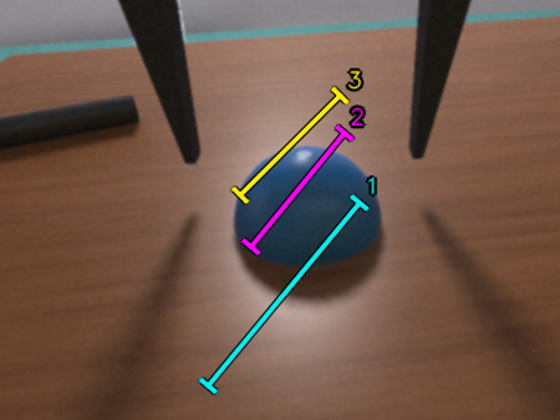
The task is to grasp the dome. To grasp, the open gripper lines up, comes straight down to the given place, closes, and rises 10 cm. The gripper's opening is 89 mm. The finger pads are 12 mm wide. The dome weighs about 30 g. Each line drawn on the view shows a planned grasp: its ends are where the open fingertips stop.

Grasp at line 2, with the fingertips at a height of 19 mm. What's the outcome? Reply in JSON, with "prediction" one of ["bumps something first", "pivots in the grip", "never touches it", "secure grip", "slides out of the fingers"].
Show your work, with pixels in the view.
Open fingertips: [251, 246] and [344, 133]
Way in: clear.
The fingers overlap it by 10 mm from their tips.
They meet a corner or a slope.
That's too steep for friction to hold.
Answer: {"prediction": "slides out of the fingers"}
